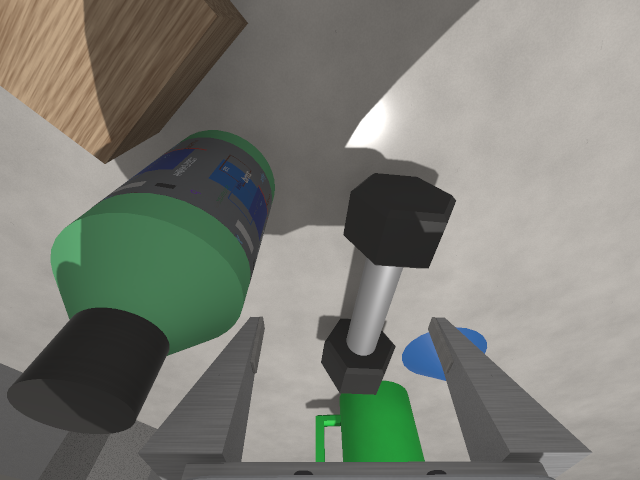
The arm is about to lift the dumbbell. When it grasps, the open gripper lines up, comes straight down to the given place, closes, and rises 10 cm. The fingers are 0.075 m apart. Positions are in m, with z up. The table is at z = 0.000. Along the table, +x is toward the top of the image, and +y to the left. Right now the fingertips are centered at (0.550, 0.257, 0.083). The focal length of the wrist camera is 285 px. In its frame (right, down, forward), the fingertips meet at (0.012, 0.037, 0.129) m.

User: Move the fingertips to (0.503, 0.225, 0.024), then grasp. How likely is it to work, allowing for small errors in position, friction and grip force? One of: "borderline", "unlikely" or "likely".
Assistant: borderline

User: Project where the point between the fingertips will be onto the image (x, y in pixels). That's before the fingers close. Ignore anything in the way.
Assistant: (381, 297)

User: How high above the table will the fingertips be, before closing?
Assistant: 0.024 m

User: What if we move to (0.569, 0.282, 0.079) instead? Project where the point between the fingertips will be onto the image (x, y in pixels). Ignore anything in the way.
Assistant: (289, 284)

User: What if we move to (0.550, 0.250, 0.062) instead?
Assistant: (357, 288)

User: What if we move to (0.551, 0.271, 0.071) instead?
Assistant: (316, 299)

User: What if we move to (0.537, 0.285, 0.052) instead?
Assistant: (292, 293)

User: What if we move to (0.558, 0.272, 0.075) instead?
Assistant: (313, 296)

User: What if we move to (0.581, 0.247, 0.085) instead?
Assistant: (377, 273)

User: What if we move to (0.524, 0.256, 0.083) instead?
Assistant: (345, 356)

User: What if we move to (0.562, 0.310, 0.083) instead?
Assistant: (223, 304)
